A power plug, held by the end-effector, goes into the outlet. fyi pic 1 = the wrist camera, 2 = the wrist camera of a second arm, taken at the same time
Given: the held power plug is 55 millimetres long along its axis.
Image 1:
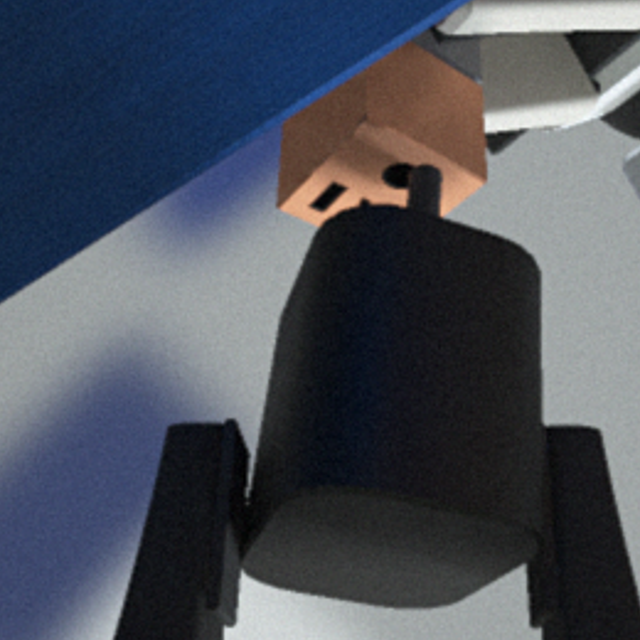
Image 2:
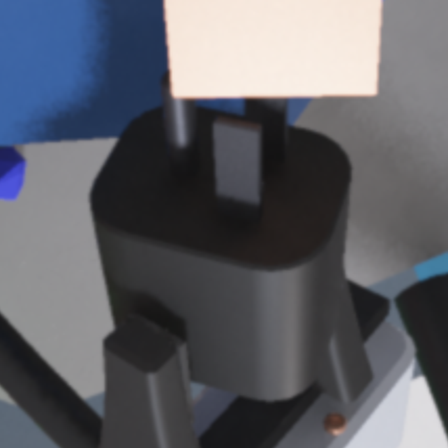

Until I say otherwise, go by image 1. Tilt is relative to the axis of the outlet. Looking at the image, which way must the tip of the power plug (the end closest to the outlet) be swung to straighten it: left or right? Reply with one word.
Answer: left

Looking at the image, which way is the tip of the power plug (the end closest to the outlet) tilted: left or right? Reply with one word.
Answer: right

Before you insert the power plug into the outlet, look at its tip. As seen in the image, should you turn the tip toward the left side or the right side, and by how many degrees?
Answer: The left side, 4 degrees

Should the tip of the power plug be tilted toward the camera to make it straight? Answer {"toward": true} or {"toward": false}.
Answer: {"toward": true}

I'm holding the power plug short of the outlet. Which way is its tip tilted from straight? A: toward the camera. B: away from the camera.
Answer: B

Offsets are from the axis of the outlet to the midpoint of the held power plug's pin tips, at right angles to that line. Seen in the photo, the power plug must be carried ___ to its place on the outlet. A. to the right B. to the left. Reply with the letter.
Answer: B

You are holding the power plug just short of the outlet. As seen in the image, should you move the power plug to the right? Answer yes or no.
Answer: No

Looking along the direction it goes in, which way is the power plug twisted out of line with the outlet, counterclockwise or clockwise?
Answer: It's twisted 17° counterclockwise out of line.

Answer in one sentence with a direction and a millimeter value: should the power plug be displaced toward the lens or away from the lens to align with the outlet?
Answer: It should be displaced 6 mm away from the lens.

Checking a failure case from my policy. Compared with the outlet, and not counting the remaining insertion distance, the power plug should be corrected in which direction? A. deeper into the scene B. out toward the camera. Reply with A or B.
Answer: A
